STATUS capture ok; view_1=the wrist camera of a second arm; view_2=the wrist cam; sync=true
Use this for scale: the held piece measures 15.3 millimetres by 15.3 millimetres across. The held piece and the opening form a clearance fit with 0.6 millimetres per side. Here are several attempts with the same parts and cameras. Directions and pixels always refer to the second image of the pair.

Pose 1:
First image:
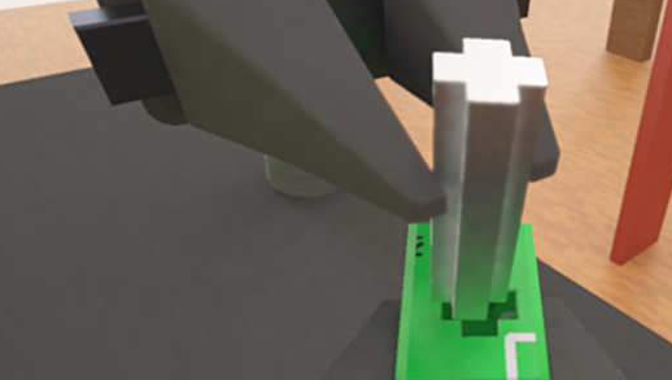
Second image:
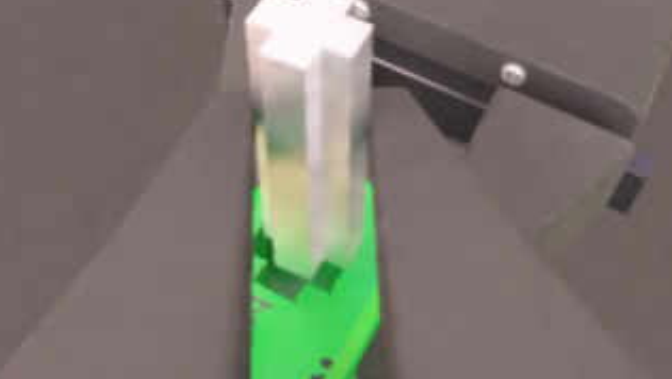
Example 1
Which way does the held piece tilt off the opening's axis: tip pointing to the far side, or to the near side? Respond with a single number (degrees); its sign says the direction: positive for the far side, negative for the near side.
-4

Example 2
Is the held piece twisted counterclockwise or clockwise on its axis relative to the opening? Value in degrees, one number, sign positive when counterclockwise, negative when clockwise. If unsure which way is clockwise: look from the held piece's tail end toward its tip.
2

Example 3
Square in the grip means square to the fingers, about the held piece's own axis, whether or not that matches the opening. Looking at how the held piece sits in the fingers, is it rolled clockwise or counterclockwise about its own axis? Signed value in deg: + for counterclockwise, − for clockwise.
-28

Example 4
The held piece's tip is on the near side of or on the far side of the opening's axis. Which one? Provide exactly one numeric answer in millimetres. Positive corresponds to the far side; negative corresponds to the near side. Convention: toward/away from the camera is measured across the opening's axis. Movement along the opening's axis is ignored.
0

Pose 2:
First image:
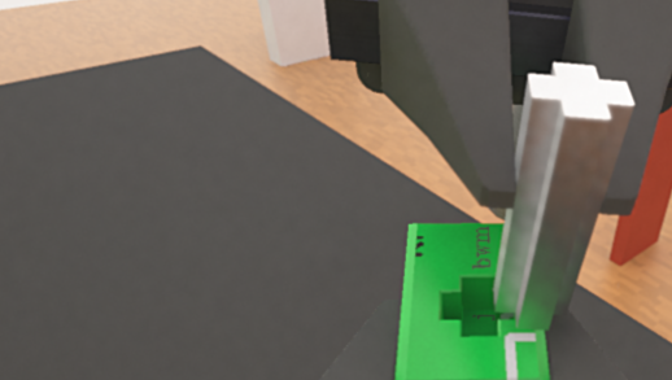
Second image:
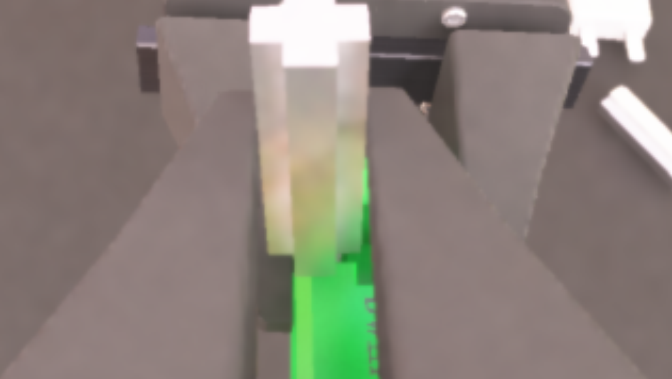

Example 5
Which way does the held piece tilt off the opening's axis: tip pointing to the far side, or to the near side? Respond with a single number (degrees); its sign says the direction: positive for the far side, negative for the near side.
2

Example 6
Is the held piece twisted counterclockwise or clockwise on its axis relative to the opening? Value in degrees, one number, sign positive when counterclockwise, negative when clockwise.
0

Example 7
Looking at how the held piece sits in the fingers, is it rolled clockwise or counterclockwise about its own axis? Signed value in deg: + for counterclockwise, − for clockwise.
0

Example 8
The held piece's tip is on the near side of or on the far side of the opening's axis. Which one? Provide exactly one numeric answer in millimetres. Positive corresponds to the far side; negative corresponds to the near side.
-2

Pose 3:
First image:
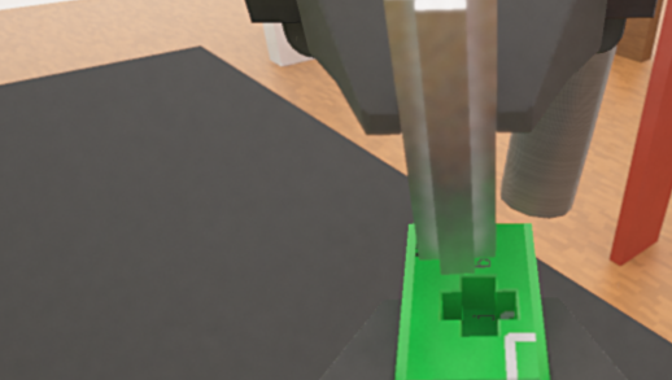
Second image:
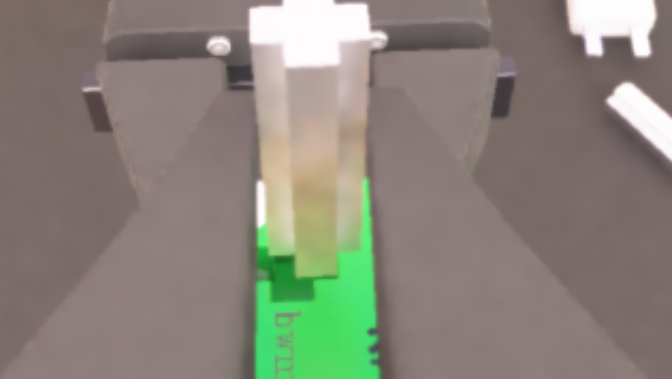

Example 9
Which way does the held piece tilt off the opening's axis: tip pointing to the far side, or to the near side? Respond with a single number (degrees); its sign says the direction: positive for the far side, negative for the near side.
3

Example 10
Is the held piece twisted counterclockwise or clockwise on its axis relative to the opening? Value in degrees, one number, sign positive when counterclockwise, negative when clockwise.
1

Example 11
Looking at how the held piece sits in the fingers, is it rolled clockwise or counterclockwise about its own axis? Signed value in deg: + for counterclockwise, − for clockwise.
1

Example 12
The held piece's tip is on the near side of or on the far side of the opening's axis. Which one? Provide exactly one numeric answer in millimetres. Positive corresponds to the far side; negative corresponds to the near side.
-5

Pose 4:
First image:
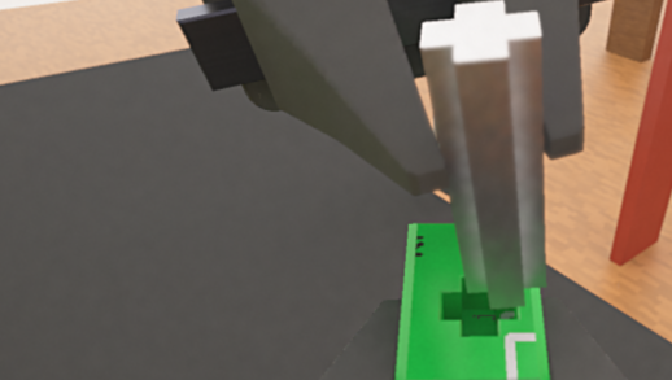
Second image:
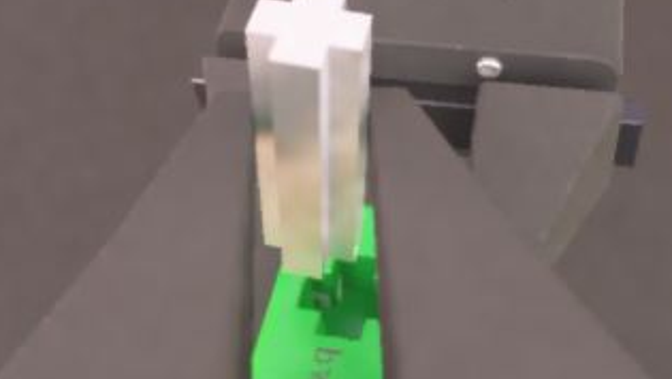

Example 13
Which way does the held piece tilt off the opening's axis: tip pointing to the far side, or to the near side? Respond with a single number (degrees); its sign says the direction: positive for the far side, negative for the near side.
2

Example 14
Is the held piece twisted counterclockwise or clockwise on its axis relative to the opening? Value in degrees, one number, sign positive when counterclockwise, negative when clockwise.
-1

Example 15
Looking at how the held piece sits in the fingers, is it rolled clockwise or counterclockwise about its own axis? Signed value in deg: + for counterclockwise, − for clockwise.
-15

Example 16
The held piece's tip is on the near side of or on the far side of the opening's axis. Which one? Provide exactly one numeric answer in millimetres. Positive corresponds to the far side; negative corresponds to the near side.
5
